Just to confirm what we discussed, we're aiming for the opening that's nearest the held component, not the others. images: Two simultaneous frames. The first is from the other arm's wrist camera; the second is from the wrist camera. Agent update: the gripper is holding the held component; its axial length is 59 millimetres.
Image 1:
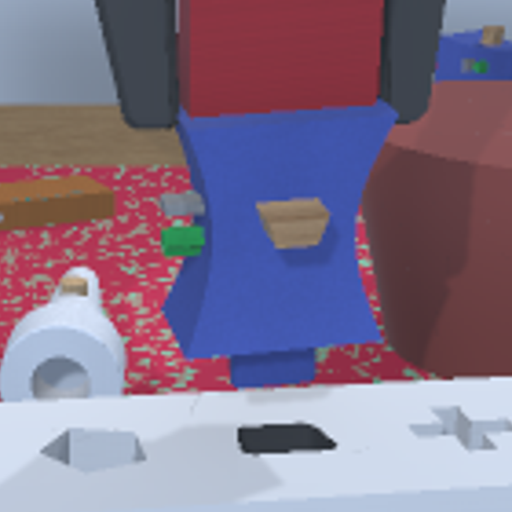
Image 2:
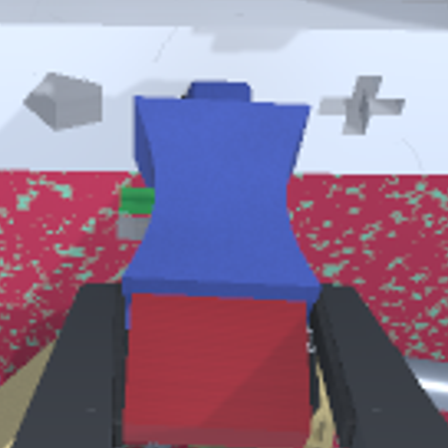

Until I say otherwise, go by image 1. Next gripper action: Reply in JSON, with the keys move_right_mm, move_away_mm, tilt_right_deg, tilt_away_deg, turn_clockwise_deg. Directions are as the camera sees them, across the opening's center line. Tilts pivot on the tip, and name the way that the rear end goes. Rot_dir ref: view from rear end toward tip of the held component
{"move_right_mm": 2.6, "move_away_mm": -8.0, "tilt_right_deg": 1, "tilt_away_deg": 6, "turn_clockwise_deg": 0}
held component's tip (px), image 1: (268,373)
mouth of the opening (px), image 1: (282,438)
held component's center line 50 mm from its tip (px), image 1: (279,24)
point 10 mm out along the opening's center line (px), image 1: (287,371)
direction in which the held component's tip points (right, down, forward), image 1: [0.01, 0.88, 0.47]
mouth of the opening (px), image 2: (214,104)
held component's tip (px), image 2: (218,96)
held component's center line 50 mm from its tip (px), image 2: (215,375)
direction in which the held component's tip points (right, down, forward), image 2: [0.04, -0.86, 0.50]
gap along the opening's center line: 6.3 mm
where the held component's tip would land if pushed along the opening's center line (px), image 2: (217,69)
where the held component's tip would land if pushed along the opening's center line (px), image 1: (265,414)
